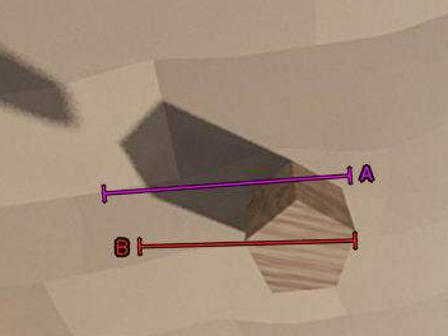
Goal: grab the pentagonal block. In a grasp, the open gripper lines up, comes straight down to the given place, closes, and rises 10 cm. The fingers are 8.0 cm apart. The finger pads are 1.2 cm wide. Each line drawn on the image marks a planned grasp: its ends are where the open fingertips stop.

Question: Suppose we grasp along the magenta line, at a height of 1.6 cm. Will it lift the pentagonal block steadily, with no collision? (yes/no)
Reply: no
